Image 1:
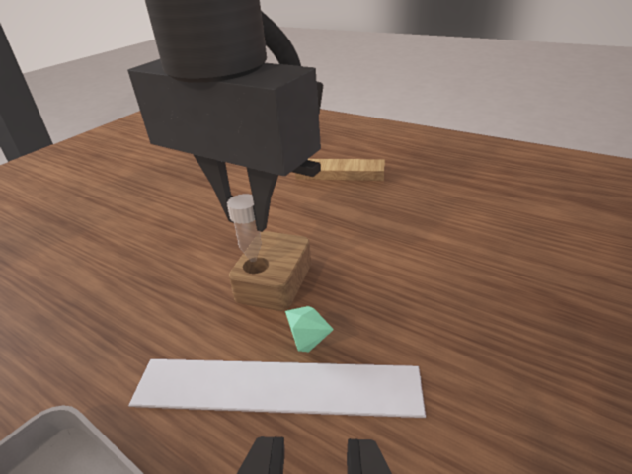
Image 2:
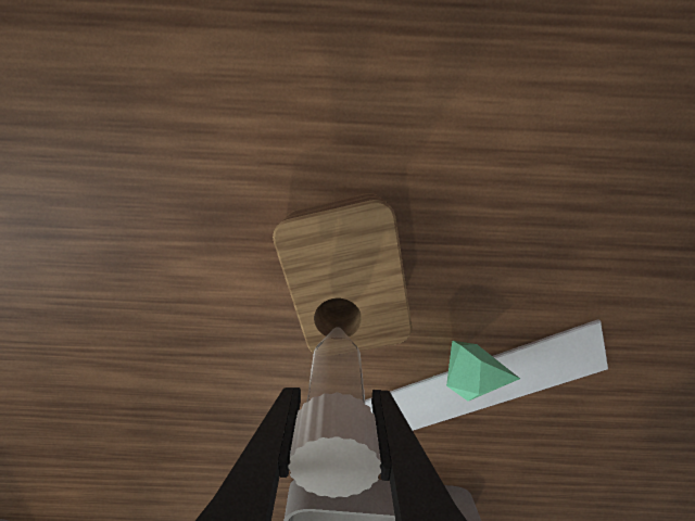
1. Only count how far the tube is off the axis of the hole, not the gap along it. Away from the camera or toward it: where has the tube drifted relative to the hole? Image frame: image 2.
Away from it
